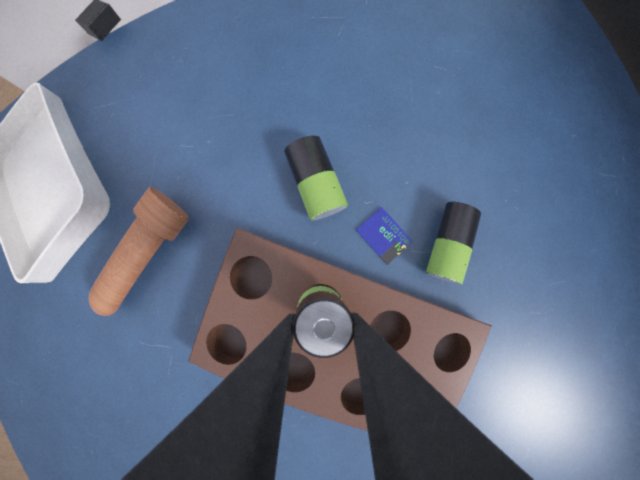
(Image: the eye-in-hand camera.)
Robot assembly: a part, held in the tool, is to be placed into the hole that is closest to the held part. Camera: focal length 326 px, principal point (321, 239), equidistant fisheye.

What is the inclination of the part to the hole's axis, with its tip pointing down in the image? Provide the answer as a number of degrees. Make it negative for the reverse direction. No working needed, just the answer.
-2
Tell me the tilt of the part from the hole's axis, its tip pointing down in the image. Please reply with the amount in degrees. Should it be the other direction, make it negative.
-2
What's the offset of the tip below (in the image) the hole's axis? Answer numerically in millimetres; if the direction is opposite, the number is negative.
-0.2
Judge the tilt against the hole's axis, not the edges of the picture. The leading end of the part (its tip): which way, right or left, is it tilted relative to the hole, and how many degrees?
Left, 2°
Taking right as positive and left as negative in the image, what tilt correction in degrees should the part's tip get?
2°
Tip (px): (320, 308)
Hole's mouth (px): (320, 306)
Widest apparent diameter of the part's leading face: 46 px
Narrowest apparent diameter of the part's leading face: 44 px
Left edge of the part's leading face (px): (297, 308)
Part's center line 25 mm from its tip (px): (322, 317)
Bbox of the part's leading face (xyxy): [297, 286, 343, 330]
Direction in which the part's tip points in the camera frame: [-0.03, 0.04, 1.00]
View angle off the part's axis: 10°
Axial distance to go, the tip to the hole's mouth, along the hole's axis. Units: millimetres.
Unclear when looking along the axis: probably 5 to 26 mm. A side view would help.
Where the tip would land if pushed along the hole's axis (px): (320, 305)
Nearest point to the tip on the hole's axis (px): (320, 309)
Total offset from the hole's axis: 0.2 mm
